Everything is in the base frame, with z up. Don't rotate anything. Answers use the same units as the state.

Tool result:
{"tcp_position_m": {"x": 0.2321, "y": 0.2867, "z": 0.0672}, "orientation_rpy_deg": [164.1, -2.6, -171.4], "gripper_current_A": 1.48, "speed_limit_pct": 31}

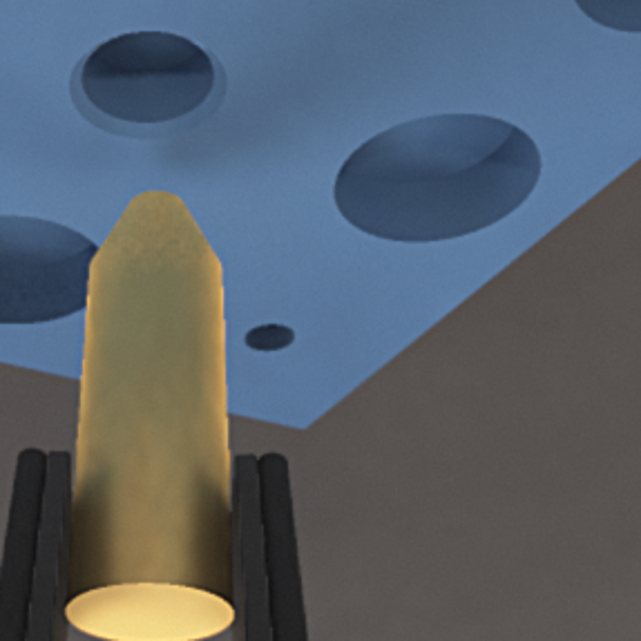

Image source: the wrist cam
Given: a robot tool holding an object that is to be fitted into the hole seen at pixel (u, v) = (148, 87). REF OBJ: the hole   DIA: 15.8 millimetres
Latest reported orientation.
[164.1, -2.6, -171.4]
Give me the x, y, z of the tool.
{"x": 0.2321, "y": 0.2867, "z": 0.0672}
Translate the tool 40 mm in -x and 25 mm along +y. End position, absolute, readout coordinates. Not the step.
{"x": 0.1921, "y": 0.3117, "z": 0.0672}
